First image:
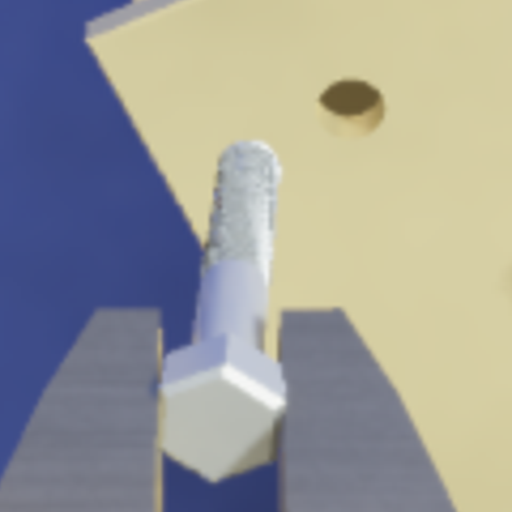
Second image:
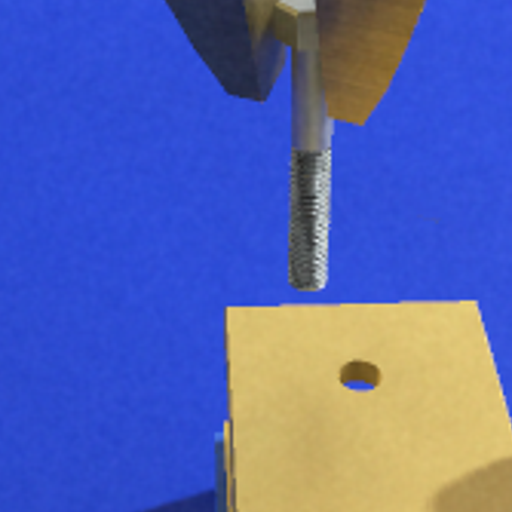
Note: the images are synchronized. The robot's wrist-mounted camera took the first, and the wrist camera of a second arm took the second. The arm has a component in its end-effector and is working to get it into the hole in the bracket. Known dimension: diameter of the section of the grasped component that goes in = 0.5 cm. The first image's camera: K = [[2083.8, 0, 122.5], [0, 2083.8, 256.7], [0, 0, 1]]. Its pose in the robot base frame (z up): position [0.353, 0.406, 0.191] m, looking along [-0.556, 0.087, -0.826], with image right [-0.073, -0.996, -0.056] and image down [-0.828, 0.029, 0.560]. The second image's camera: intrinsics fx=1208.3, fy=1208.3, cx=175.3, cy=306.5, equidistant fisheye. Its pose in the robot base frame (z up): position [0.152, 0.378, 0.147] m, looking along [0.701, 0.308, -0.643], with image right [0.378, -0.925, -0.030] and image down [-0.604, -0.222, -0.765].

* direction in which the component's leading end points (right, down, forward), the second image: [0.03, 0.83, 0.56]
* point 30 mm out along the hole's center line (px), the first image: (365, 319)
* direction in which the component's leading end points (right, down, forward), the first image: [0.10, -0.48, 0.87]
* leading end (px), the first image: (248, 167)
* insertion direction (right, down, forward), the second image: [0.03, 0.77, 0.64]
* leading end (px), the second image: (307, 281)
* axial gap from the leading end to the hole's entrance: 11.8 mm
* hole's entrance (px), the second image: (360, 375)
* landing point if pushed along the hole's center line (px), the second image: (303, 351)
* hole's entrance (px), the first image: (350, 109)
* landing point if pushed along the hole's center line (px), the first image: (249, 92)
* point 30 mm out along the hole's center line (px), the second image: (377, 184)
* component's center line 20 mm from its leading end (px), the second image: (311, 139)
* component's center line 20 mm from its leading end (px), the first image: (234, 292)
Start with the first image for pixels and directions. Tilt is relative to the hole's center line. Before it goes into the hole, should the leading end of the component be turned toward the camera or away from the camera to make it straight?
toward
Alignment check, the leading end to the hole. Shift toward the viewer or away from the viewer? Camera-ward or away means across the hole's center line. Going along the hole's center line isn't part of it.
away
